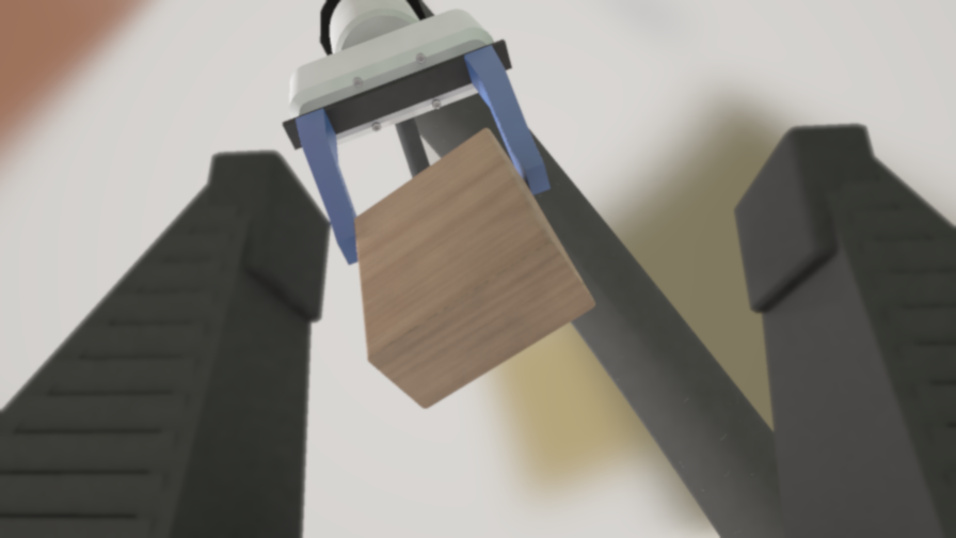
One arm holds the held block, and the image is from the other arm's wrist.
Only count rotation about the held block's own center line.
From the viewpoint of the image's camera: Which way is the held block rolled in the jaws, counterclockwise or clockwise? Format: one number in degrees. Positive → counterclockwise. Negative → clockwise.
+16
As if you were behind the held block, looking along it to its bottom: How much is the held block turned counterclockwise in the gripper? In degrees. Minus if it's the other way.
-16
